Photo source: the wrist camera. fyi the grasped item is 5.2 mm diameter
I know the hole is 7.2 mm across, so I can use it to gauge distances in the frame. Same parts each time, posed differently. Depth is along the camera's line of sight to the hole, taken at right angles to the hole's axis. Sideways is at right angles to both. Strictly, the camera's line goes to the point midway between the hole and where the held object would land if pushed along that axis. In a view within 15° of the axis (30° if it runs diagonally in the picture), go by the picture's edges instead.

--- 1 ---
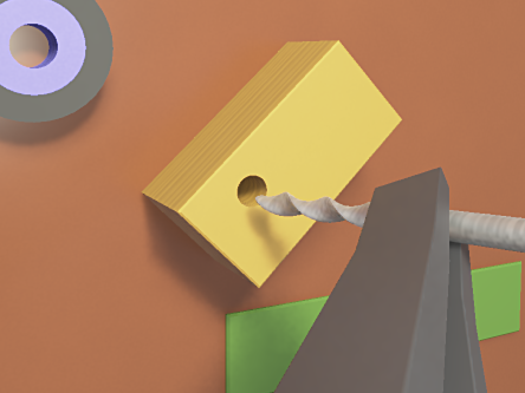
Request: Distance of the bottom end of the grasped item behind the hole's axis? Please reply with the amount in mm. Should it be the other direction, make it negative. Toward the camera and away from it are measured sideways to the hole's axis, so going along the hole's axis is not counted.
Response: 1
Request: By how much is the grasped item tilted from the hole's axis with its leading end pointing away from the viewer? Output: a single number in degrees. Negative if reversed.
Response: -9
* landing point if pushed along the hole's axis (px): [253, 196]
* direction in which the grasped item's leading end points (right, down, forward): [-0.71, 0.00, 0.70]

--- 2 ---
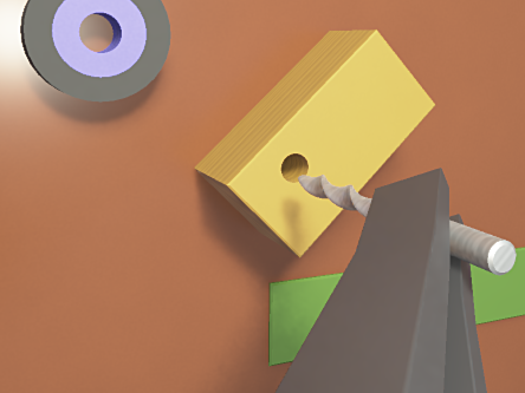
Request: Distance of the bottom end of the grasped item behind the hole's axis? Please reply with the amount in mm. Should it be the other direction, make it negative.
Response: -2
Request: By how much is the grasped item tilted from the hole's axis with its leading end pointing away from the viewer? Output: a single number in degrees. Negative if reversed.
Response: 0
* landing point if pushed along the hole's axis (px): [286, 172]
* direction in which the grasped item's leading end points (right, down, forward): [-0.50, -0.09, 0.86]

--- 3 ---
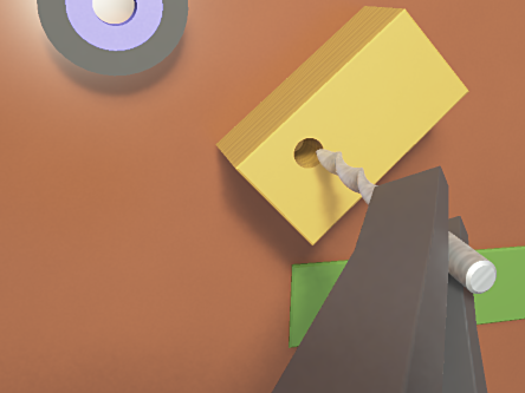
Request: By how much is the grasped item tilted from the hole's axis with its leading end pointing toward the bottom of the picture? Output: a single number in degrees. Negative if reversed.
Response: -3
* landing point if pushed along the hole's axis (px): [322, 152]
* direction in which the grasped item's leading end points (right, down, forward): [-0.40, -0.22, 0.89]

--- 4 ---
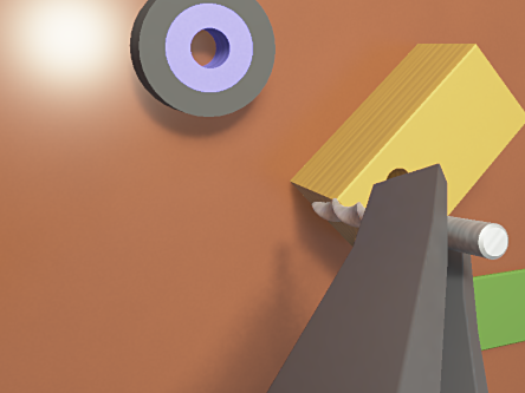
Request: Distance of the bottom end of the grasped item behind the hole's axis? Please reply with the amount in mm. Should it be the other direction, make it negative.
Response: -17
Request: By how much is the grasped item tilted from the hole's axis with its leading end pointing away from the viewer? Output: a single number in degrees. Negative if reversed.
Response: 6
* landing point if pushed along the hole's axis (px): [321, 207]
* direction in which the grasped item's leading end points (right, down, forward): [-0.44, 0.03, 0.90]

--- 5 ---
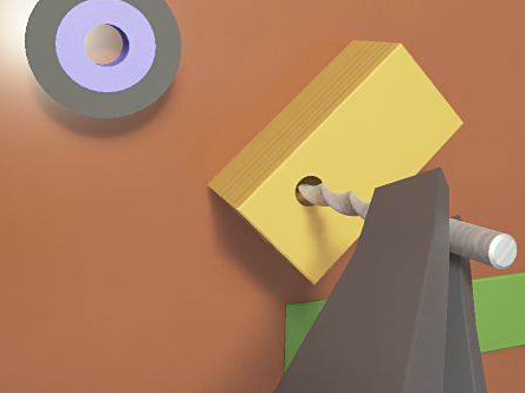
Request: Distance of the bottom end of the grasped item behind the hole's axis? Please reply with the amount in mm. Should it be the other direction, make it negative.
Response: -1
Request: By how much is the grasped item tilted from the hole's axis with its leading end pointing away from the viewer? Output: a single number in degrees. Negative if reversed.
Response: -1
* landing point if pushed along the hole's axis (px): [307, 189]
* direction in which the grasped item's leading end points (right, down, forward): [-0.50, -0.05, 0.86]

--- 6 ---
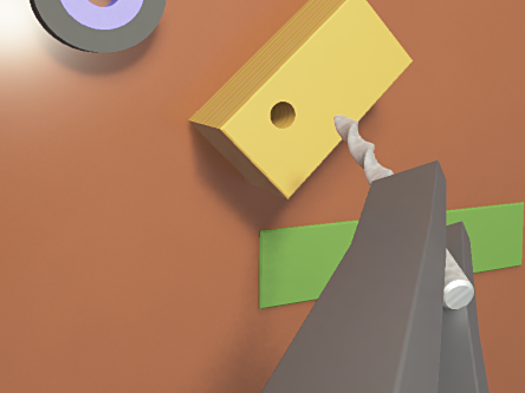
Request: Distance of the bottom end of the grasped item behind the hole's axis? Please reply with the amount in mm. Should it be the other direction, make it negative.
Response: 2
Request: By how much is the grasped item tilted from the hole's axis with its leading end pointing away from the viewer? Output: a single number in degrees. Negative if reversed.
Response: 10
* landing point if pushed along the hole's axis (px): [288, 111]
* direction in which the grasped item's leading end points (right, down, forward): [-0.29, -0.37, 0.88]

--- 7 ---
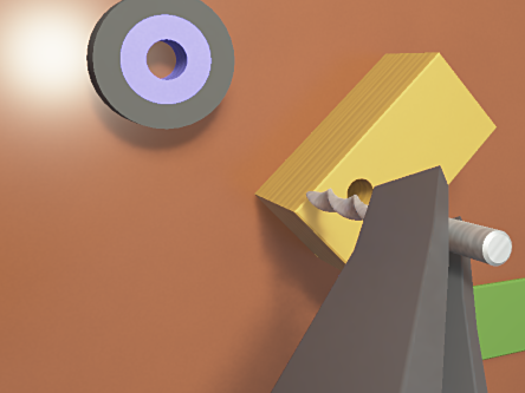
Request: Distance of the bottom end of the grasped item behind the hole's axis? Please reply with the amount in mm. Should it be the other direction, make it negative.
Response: -12
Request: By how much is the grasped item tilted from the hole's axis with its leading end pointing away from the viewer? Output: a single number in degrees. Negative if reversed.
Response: 2
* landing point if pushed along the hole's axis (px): [311, 194]
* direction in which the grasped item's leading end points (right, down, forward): [-0.47, -0.02, 0.89]

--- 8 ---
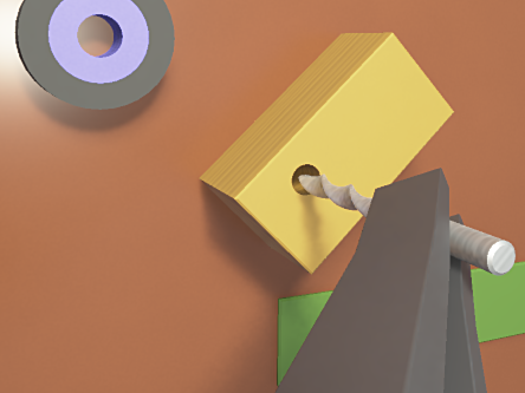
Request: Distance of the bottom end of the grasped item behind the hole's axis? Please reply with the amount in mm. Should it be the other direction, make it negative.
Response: 0
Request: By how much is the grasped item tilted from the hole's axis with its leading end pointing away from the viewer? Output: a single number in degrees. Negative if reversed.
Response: 0
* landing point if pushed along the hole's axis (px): [306, 179]
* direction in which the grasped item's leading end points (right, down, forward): [-0.50, -0.10, 0.86]
